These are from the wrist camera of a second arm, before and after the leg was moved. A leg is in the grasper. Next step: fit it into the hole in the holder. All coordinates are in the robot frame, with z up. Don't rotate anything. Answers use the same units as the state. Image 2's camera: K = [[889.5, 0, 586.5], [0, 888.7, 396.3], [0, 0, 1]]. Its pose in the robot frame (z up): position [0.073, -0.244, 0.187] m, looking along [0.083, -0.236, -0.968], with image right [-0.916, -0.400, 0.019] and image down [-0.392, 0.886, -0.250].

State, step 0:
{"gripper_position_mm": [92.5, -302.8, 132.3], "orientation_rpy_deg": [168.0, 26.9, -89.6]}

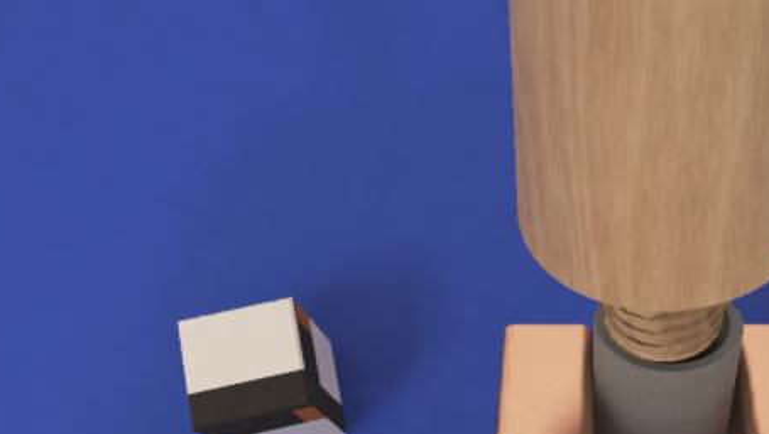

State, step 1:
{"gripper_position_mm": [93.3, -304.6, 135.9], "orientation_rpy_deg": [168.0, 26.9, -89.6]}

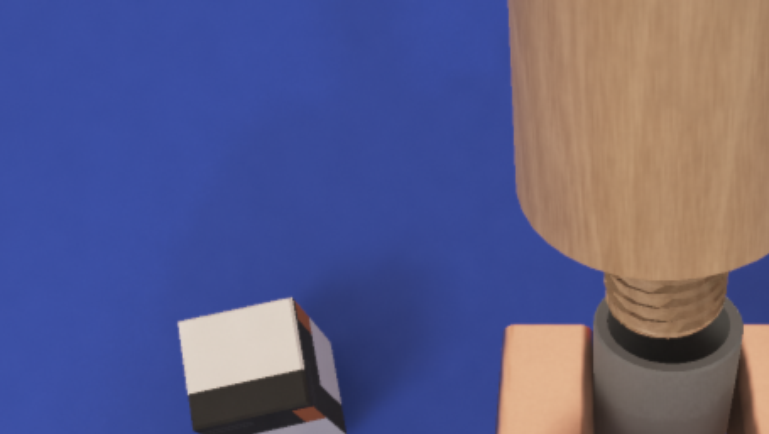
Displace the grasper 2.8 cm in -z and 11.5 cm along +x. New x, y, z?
[208.3, -304.6, 107.9]
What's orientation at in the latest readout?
[168.0, 26.9, -89.6]
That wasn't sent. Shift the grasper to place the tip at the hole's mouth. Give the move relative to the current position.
[-1.4, 0.1, -8.7]
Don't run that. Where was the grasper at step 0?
[92.5, -302.8, 132.3]
